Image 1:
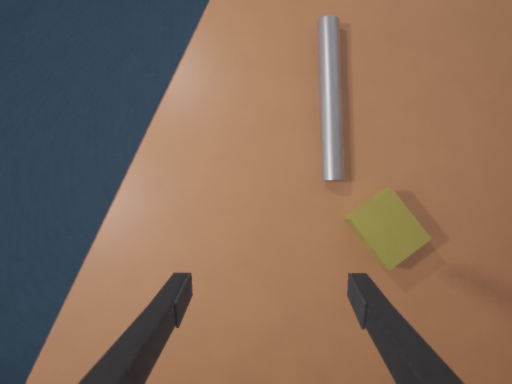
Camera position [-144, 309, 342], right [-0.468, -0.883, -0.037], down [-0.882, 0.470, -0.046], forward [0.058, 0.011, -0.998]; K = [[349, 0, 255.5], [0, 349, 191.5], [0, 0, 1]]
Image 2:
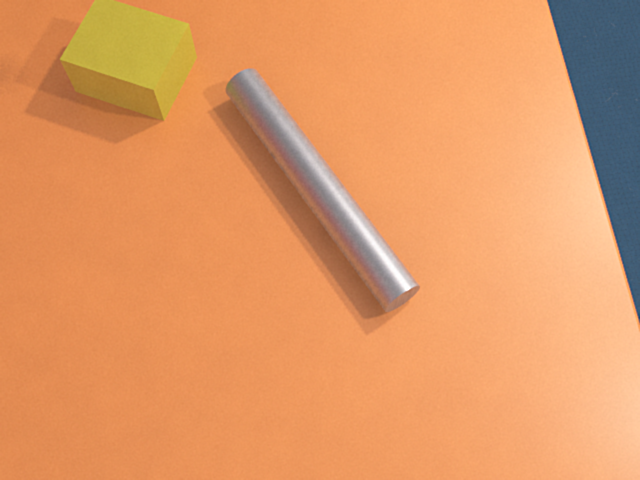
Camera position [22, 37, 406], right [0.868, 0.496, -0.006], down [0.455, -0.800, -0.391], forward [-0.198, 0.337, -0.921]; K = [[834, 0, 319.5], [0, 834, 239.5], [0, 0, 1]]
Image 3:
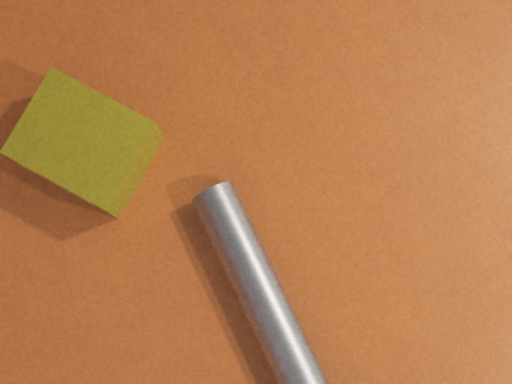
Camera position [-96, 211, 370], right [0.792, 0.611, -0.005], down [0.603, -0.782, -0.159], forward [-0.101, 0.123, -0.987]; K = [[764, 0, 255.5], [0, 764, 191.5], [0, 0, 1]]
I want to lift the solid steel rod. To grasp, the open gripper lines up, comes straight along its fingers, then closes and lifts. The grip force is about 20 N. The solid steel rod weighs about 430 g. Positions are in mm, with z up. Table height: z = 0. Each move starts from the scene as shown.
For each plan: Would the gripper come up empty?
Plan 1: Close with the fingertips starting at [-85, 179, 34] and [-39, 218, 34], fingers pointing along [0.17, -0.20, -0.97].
Yes.
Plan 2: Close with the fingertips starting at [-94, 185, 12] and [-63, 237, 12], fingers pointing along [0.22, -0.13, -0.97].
No.
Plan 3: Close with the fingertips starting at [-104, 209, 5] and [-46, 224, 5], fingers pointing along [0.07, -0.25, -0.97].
Yes.
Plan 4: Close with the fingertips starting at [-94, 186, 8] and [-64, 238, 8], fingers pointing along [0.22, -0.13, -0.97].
No.
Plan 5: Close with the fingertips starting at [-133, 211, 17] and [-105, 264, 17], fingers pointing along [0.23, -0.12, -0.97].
Yes.
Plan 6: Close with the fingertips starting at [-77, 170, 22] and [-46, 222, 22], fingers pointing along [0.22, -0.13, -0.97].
Yes.
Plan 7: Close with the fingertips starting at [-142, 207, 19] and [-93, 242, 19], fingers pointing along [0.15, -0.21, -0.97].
Yes.
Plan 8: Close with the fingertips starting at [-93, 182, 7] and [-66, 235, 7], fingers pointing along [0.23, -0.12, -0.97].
No.
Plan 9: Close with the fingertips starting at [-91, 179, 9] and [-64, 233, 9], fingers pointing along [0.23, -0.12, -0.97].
No.
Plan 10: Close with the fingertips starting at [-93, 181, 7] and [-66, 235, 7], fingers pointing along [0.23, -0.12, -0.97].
No.
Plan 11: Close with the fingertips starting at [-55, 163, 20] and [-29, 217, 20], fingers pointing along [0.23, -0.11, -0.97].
Yes.
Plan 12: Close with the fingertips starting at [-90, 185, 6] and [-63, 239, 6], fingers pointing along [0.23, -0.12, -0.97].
No.
